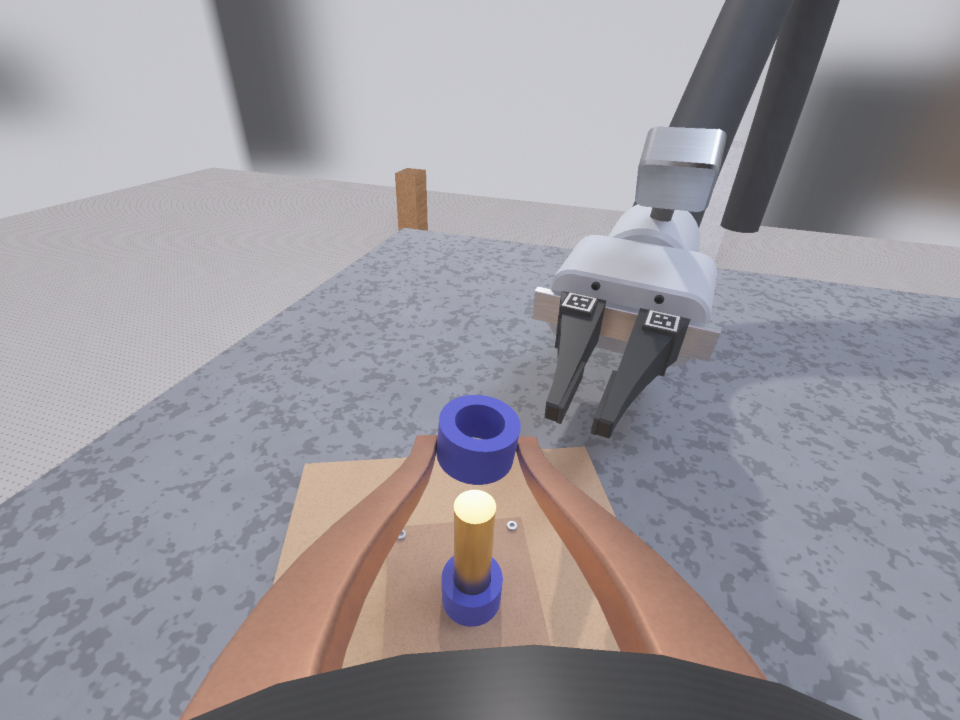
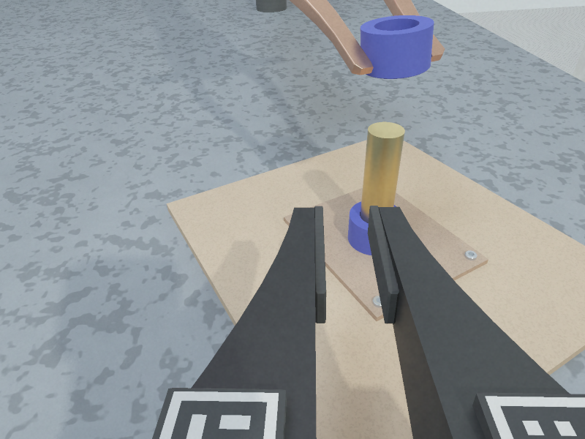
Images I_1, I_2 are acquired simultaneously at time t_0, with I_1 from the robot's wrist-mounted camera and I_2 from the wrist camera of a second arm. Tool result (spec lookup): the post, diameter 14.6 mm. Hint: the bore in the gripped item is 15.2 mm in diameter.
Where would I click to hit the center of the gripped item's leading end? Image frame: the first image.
x=475, y=454

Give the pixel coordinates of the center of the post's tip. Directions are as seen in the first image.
x=475, y=506

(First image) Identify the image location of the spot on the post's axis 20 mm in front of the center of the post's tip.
x=476, y=465

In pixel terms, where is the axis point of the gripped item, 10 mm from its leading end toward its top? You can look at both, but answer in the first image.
x=478, y=432

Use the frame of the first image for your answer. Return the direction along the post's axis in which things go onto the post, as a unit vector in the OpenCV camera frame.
[-0.03, 0.83, 0.56]

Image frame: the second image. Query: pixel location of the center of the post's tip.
x=386, y=129

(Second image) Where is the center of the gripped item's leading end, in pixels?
x=395, y=67

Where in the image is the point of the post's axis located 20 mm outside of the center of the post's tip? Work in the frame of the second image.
x=392, y=80

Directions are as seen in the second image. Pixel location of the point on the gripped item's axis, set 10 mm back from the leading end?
x=396, y=38

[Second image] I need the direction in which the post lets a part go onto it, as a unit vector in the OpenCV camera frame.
[0.03, 0.79, 0.62]

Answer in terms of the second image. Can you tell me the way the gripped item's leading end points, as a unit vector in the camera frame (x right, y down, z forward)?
[0.12, 0.79, 0.60]

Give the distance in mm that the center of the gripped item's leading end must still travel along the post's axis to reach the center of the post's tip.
24.8 mm

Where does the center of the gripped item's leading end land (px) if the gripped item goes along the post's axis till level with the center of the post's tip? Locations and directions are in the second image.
x=387, y=129

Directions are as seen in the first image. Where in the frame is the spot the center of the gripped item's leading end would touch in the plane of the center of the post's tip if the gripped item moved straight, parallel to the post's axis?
x=473, y=506

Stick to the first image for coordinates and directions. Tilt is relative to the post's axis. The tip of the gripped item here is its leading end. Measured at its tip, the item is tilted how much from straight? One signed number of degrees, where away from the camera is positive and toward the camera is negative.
+3°

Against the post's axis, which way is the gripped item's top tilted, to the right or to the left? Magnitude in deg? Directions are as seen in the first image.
Right, 4°

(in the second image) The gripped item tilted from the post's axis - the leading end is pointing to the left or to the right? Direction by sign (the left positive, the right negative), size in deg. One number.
-5

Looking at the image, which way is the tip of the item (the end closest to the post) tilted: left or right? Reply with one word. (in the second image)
right

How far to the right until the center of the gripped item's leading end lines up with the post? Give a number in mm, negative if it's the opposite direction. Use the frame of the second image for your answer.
-0.5
